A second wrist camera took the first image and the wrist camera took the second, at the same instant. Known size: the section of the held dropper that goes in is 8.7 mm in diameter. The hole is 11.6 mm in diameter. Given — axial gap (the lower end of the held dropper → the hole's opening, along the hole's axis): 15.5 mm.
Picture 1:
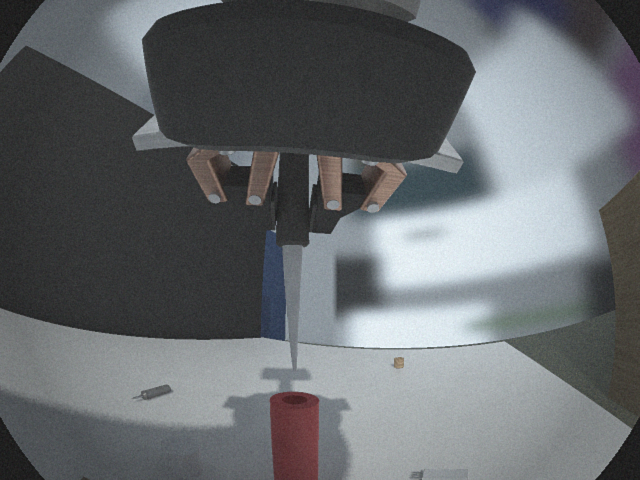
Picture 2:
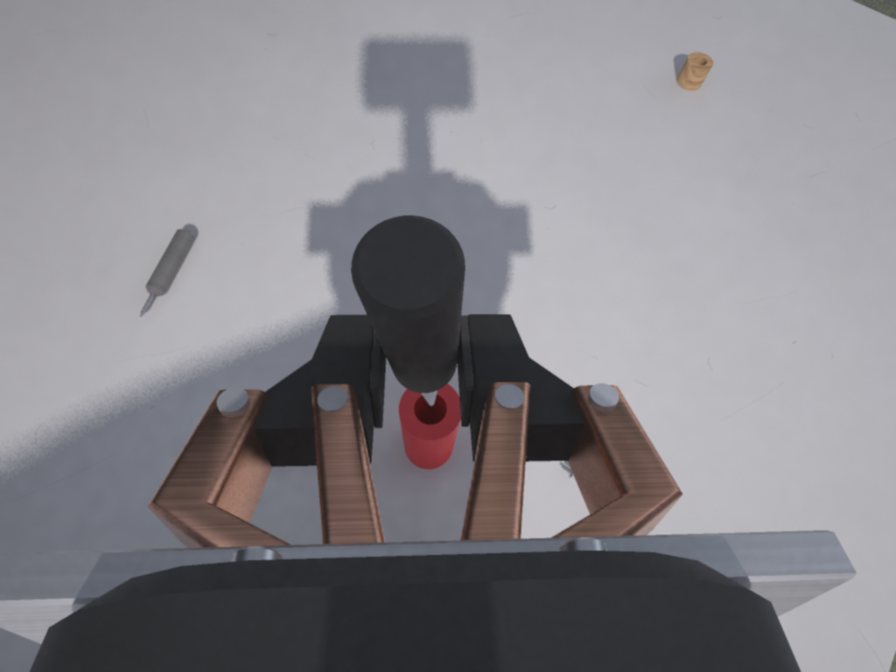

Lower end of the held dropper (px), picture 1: [294, 370]
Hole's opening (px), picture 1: [294, 399]
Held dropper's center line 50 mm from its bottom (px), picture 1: [292, 256]
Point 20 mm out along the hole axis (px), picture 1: [294, 359]
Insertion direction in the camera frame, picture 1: [-0.01, 0.95, -0.30]
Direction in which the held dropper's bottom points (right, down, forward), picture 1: [0.01, 0.99, -0.17]
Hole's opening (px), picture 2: [430, 408]
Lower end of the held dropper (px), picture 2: [431, 402]
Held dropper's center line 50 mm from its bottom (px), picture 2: [425, 366]
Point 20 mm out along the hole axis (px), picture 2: [431, 390]
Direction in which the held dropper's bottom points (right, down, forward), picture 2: [0.00, 0.29, 0.96]
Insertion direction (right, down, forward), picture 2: [-0.04, 0.41, 0.91]
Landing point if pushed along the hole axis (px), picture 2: [430, 415]
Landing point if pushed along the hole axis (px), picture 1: [294, 401]
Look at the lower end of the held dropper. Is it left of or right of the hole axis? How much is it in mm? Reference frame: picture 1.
Right, 0.1 mm
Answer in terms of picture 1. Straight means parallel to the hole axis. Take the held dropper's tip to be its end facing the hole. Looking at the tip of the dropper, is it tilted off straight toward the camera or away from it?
Away
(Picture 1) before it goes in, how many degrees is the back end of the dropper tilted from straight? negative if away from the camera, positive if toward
+8°
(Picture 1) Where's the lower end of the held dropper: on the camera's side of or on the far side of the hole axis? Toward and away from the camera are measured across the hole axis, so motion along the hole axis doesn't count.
Camera's side
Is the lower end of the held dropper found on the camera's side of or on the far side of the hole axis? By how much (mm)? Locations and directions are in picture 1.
Camera's side, 2.5 mm
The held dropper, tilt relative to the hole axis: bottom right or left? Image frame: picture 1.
Right
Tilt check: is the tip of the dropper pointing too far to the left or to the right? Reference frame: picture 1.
right
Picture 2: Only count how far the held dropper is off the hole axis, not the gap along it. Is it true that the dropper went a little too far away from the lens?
No
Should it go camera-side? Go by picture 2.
No.
